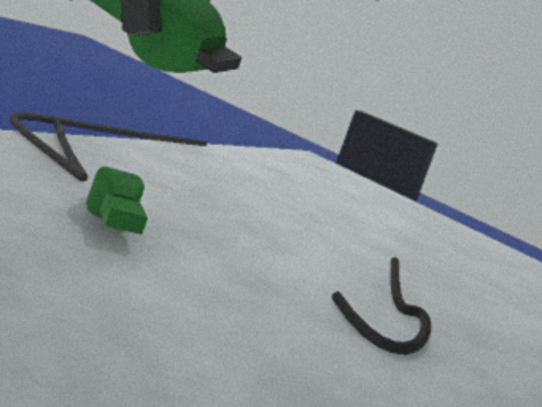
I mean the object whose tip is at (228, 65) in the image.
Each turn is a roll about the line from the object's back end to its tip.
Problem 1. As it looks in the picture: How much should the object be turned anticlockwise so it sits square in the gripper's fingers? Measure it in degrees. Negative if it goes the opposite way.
-14
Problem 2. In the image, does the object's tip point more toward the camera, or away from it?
Toward
